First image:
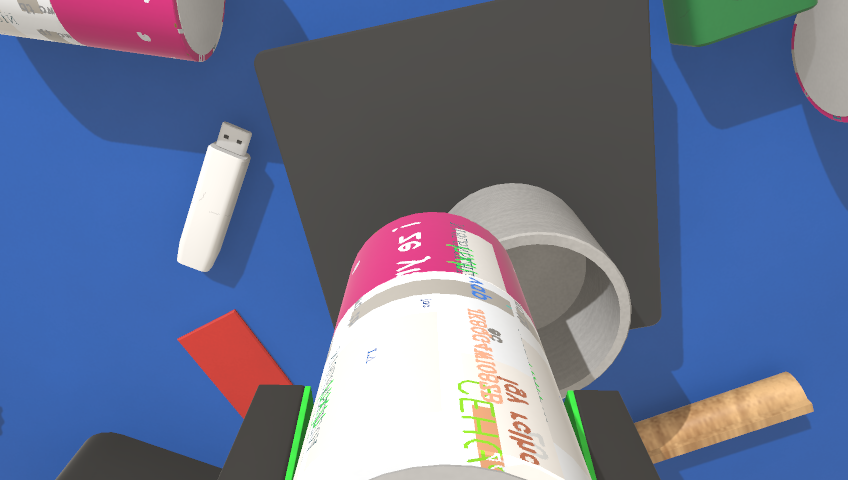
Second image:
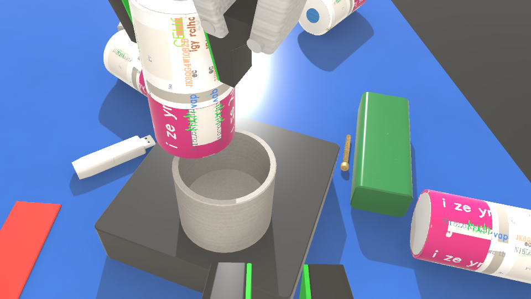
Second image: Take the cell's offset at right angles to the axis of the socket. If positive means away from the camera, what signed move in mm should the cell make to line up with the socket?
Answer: -19.3 mm
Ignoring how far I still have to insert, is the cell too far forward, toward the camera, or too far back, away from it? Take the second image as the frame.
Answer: It's too far back.
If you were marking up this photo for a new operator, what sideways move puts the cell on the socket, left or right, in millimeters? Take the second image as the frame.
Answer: Right, 10.7 mm
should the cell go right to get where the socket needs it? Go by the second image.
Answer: yes
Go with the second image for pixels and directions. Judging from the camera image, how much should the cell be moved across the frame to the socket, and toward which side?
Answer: 10.7 mm toward the right
